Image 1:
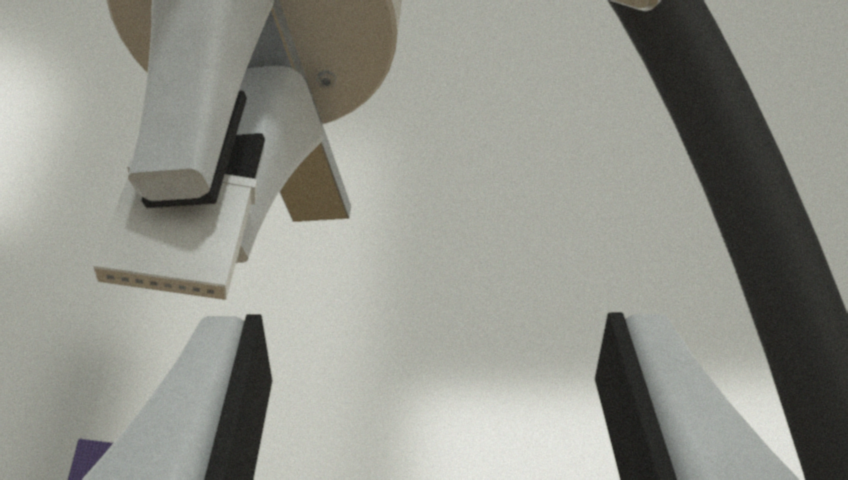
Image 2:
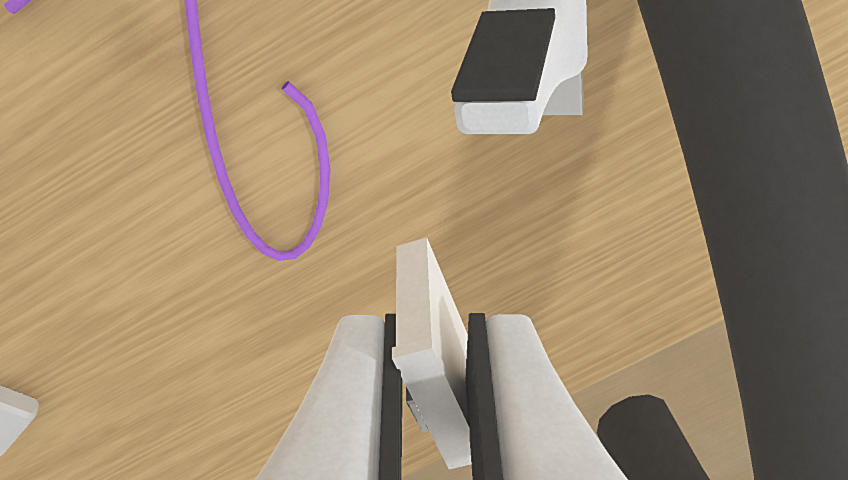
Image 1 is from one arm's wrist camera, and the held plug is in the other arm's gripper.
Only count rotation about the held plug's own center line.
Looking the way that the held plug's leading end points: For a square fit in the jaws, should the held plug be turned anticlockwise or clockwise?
clockwise
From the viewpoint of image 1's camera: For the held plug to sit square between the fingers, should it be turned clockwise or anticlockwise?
anticlockwise
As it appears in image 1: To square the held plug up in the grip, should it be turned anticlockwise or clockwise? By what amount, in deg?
19 deg anticlockwise
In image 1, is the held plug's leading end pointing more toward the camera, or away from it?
toward
